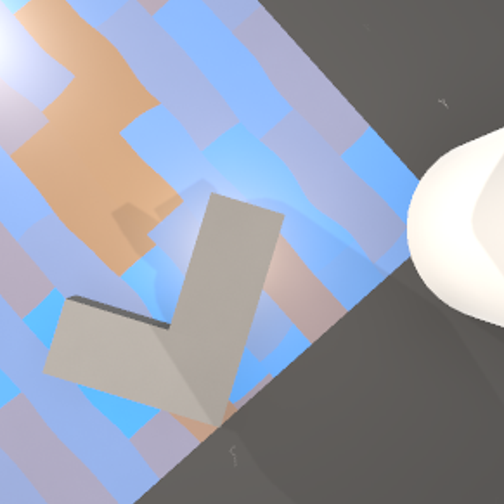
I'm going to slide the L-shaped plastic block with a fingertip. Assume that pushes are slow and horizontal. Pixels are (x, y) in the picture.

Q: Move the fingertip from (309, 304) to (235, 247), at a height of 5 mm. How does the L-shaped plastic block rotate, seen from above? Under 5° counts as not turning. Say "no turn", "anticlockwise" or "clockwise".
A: anticlockwise
